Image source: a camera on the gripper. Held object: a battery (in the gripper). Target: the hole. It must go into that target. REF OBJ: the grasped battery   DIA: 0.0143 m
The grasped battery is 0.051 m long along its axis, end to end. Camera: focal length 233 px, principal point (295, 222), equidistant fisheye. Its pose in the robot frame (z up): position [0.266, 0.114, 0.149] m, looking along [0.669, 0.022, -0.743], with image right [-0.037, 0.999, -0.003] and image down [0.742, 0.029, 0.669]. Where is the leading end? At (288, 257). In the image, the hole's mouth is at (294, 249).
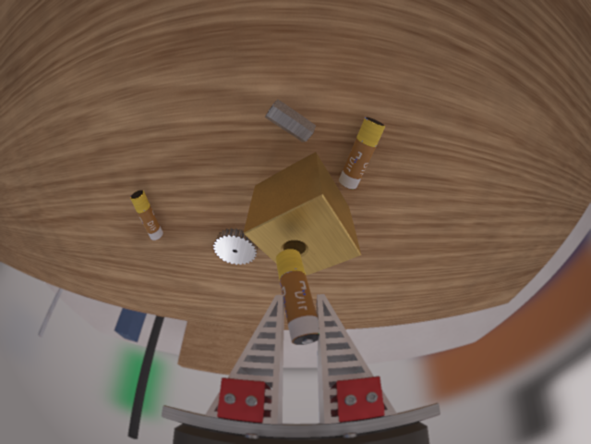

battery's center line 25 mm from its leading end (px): (296, 294)
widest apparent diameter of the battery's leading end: 25 px
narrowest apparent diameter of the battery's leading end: 16 px
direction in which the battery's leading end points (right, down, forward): [-0.19, -0.65, 0.74]
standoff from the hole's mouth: 12.5 mm
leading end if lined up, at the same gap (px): (294, 265)
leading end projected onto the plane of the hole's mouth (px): (288, 241)
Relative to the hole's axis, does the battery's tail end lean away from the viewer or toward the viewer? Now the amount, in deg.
1.2 degrees toward
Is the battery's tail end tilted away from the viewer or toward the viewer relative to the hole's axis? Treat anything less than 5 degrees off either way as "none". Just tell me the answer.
none
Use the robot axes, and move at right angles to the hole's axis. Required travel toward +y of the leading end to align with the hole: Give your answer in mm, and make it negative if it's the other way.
3.9
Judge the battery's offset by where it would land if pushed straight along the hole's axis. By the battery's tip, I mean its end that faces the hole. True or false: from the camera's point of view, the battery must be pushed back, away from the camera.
True
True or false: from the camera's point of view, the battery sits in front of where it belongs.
True
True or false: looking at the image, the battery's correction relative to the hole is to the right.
True
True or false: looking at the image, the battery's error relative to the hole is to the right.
False
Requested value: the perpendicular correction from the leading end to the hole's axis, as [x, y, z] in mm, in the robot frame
[7.4, 3.9, 0.0]
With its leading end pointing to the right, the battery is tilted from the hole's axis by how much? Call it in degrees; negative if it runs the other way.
-11.1
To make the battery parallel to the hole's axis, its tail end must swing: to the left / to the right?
left
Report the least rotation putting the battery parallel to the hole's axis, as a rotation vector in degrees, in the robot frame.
[11, 1, 0]
